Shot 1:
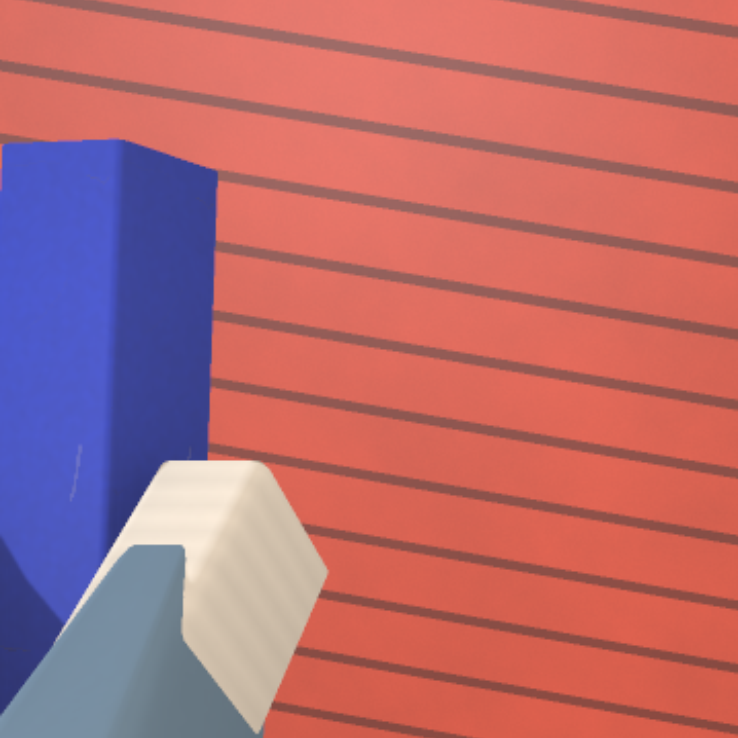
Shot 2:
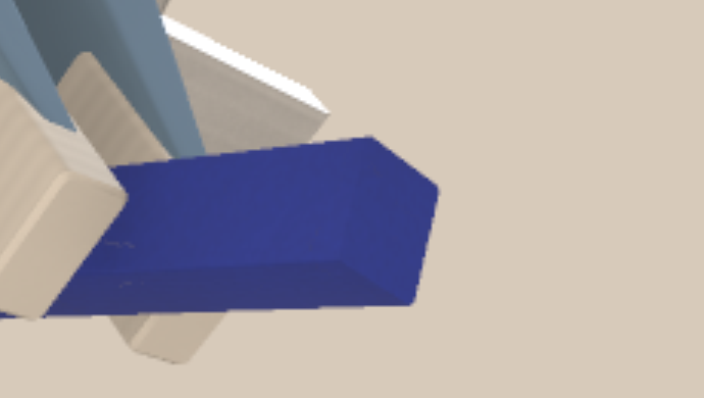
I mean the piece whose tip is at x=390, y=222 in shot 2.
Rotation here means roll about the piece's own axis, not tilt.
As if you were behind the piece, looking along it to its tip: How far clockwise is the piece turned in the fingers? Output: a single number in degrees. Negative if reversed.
-8
